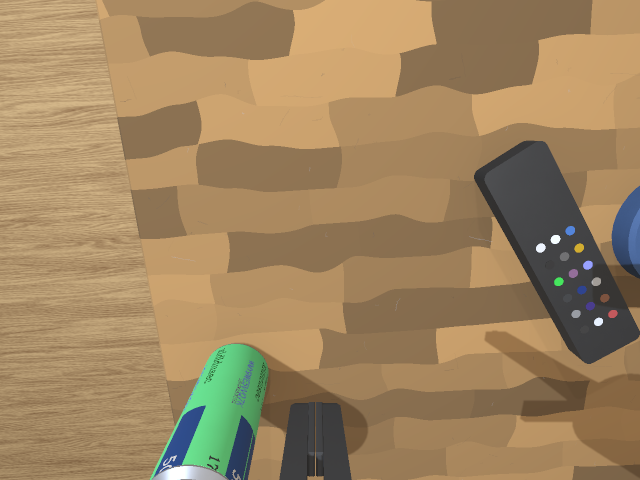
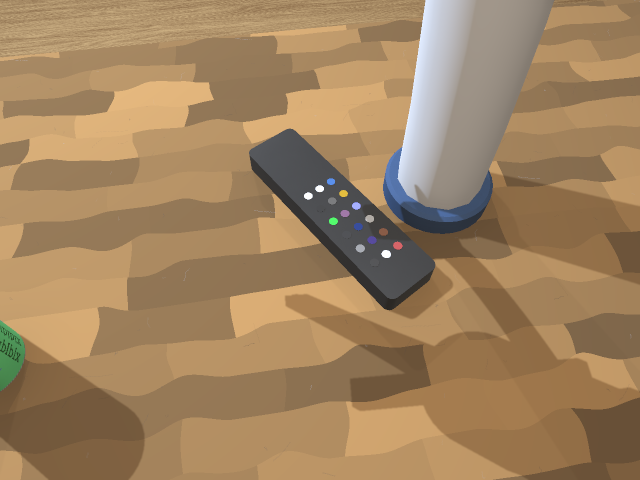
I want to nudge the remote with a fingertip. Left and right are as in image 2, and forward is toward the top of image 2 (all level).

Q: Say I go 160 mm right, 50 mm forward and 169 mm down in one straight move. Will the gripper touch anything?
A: No.
